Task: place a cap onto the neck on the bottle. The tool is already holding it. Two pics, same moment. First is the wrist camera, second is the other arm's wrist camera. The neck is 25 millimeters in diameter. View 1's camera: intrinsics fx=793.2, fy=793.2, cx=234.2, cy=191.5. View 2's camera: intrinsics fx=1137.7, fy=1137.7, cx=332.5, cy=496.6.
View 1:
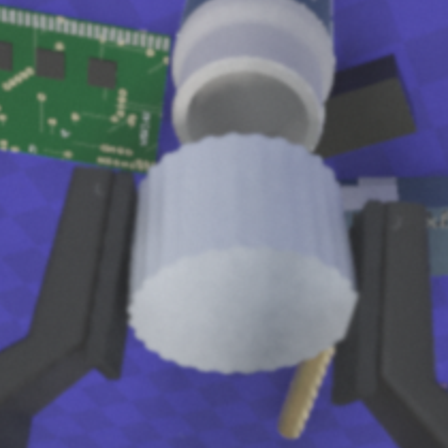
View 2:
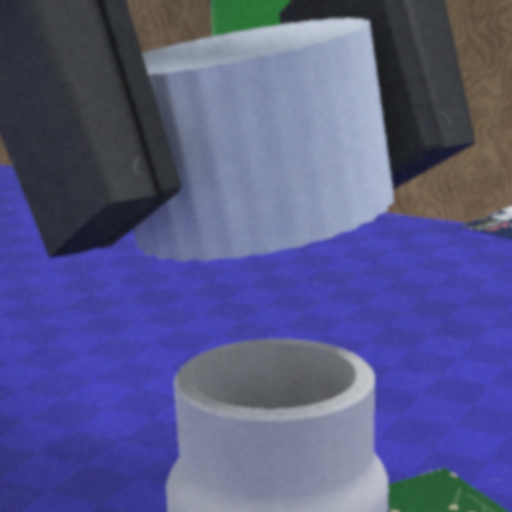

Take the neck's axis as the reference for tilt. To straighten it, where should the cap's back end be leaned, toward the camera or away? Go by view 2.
It should be leaned toward the camera.
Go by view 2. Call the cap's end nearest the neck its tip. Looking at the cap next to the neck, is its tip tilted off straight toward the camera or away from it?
Its tip is tilted off toward the camera.
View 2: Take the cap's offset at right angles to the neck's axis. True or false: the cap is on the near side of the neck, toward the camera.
False
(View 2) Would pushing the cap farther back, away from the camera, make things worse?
Yes
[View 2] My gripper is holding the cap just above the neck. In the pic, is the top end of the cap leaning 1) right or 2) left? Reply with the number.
2
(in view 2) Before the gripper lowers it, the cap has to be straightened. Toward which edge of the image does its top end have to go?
Right
